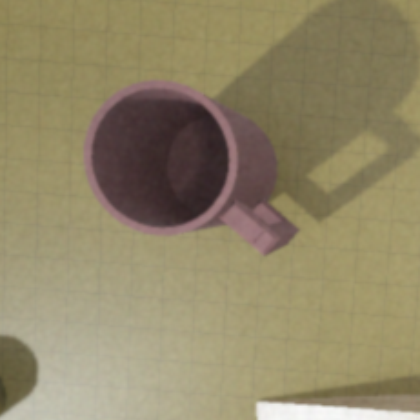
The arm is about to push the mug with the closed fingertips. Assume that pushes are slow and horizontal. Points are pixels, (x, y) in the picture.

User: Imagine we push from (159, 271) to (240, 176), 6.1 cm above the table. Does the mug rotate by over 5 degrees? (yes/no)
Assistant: yes
